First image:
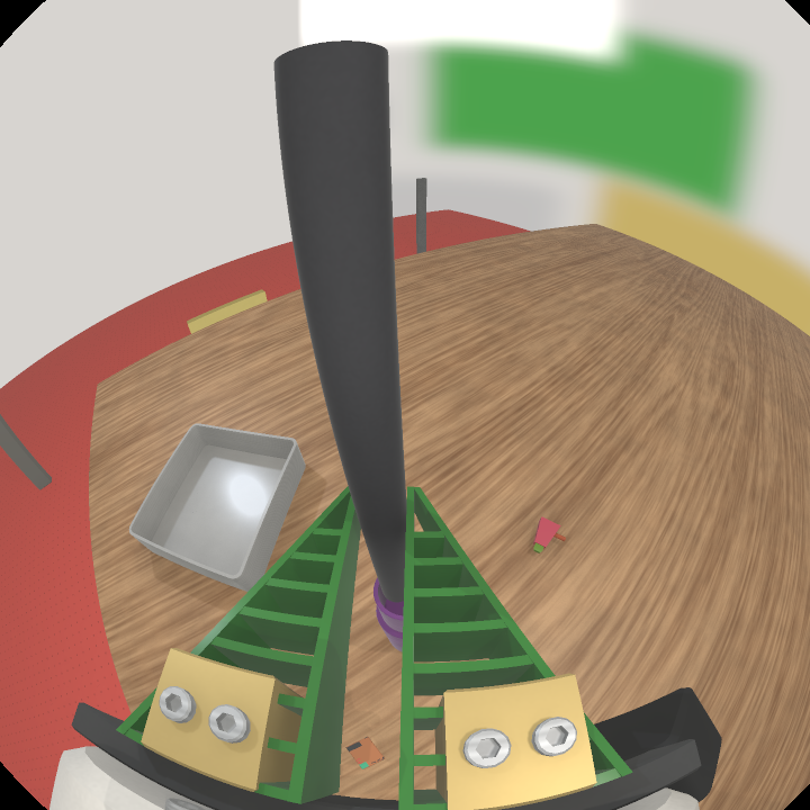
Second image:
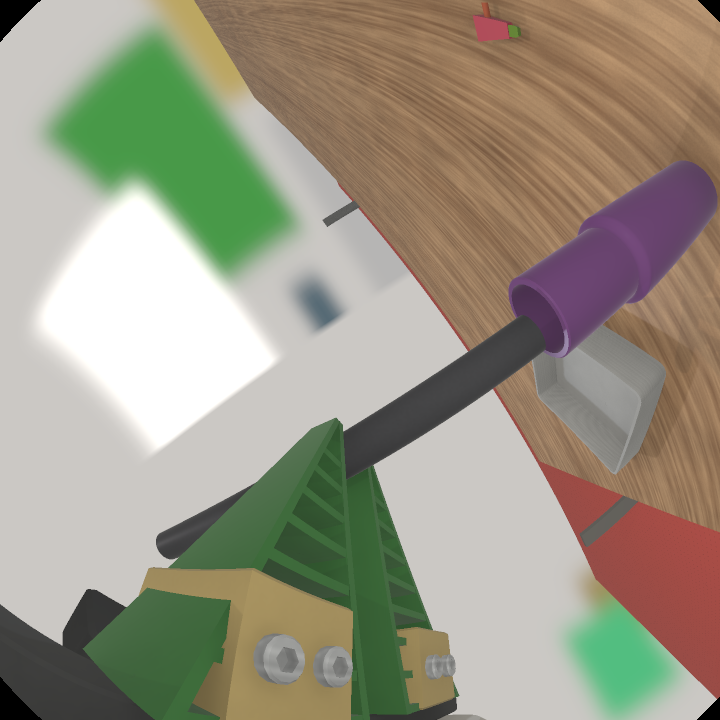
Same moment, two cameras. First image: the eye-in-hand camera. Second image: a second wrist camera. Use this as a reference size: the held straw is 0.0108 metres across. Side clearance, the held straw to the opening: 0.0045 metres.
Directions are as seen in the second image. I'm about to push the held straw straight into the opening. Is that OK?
Yes. It's lined up and straight, so slide it straight in.
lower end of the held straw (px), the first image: (397,588)
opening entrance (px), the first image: (404,590)
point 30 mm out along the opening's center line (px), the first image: (401,563)
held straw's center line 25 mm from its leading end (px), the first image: (392,565)
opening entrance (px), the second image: (536,319)
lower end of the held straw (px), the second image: (531,333)
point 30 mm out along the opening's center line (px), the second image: (439,387)
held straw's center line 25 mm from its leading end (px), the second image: (451,389)
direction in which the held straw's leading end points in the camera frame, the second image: [0.84, -0.54, -0.07]
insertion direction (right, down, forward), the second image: [0.84, -0.54, -0.06]
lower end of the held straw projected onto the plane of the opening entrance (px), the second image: (539,327)
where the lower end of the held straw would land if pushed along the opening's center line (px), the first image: (397,590)
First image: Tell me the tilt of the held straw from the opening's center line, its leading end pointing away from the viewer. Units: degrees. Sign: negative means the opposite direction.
-0.3
